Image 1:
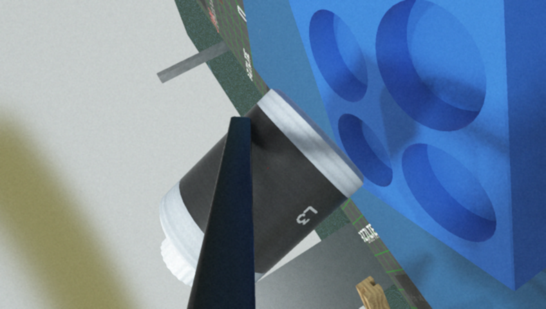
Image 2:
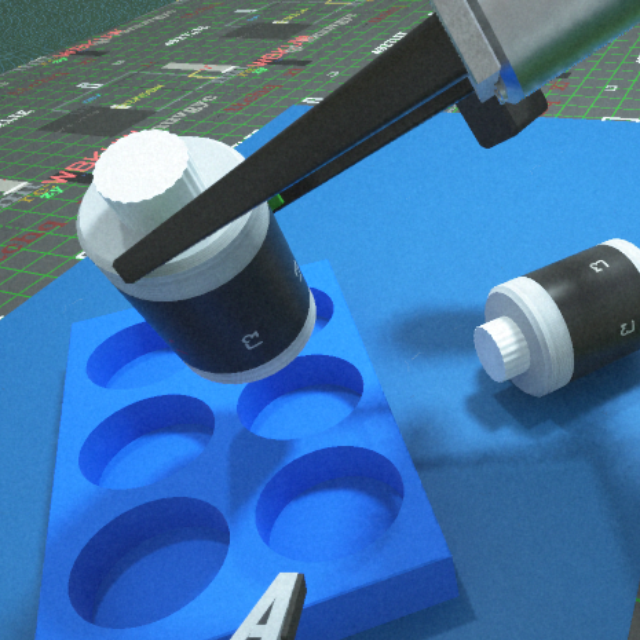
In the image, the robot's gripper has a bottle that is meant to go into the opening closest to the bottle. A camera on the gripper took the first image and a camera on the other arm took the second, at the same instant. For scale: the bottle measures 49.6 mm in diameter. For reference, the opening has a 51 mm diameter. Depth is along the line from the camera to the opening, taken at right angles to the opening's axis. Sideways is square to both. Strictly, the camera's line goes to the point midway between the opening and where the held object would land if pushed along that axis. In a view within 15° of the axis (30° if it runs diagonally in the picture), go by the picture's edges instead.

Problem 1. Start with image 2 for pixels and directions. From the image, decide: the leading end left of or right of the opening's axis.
left

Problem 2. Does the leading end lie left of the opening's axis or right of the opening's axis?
left

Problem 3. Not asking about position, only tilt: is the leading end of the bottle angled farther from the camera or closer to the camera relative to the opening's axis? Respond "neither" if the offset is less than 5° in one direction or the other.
farther

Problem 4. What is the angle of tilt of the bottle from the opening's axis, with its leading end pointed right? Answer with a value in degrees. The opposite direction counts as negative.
8

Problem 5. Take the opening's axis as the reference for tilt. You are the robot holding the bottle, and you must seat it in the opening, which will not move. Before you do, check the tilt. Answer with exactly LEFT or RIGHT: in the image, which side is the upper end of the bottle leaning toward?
LEFT

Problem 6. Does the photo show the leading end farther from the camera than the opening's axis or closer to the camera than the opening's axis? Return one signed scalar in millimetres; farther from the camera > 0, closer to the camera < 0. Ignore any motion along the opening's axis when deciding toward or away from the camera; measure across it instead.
-6.0

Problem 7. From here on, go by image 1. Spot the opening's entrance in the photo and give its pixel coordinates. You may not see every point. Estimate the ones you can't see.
(421, 70)

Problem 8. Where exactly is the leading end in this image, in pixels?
(320, 132)

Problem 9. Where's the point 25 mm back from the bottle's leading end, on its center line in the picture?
(273, 177)

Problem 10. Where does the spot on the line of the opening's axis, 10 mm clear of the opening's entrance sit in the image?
(400, 82)

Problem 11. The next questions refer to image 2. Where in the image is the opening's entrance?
(300, 394)

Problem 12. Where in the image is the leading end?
(247, 324)

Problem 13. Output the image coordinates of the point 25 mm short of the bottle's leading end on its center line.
(219, 282)

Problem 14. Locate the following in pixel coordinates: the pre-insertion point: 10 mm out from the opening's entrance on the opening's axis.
(294, 375)

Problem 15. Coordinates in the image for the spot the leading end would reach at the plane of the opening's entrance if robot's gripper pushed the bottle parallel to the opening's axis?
(280, 411)

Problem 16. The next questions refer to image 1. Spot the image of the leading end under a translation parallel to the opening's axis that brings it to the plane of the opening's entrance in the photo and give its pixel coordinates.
(406, 83)

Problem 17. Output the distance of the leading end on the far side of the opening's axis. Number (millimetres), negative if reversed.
11.3

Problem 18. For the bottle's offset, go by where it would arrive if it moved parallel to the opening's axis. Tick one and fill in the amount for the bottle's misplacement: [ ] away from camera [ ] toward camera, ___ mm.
Away from camera, 11.3 mm
